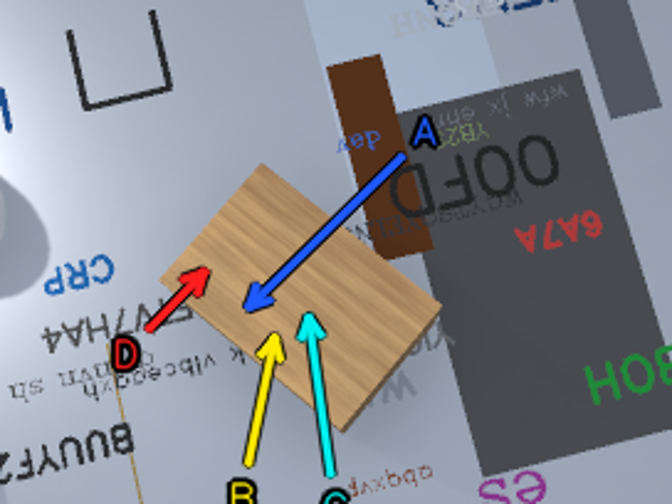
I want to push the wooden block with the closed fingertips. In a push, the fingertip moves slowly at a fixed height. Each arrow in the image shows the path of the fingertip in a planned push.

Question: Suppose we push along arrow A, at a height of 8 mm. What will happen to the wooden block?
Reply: It slides, and turns counterclockwise by about 40° (seen from above).
